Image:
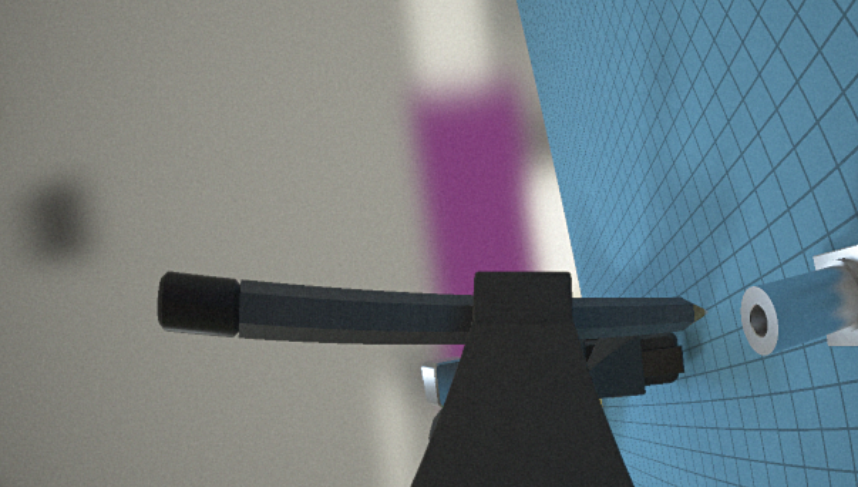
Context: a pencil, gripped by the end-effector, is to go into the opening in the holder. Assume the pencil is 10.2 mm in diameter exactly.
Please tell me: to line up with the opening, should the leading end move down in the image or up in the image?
Down
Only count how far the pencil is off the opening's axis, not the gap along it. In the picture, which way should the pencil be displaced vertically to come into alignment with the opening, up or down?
Down
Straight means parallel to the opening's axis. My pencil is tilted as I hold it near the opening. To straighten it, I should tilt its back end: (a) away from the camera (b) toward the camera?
a
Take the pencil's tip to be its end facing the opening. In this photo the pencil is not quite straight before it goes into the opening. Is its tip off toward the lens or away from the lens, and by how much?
Away from the lens, 32°
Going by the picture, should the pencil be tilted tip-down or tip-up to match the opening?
tip-up
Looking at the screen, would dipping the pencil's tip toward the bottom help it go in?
No
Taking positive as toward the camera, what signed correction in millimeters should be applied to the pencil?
-6.3 mm
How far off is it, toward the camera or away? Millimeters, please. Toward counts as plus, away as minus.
+6.3 mm
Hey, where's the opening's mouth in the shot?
(758, 321)
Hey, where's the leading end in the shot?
(706, 312)
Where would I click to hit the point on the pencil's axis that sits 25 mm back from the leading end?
(658, 315)
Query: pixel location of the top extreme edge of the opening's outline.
(755, 305)
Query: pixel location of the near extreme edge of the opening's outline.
(766, 319)
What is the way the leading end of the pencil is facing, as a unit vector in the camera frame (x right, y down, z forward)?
[0.83, 0.12, 0.55]
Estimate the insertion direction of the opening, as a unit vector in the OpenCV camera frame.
[0.99, -0.14, 0.09]
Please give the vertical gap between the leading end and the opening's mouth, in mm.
22.1
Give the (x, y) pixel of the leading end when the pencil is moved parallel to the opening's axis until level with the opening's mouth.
(763, 298)
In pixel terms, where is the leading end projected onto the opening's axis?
(703, 335)
